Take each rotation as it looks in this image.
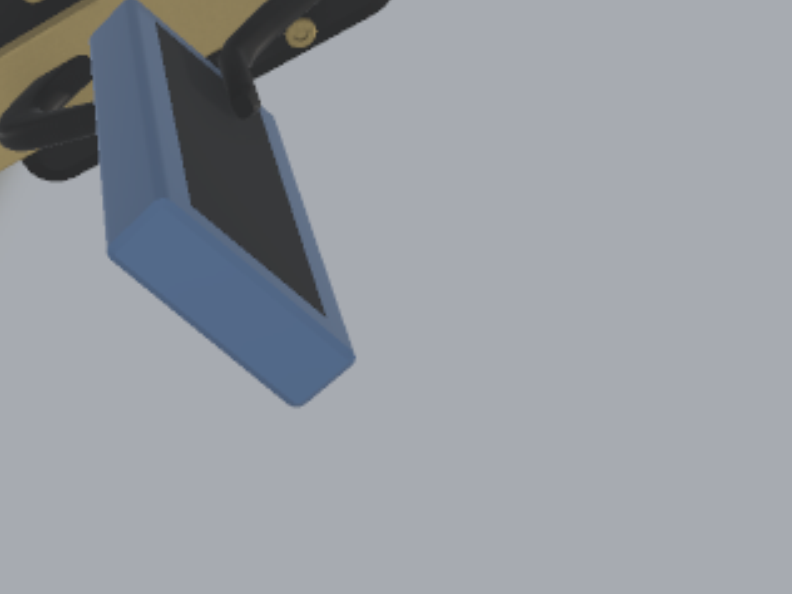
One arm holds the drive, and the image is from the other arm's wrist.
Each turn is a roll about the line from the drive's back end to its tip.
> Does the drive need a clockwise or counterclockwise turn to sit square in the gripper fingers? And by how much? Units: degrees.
clockwise, 18°
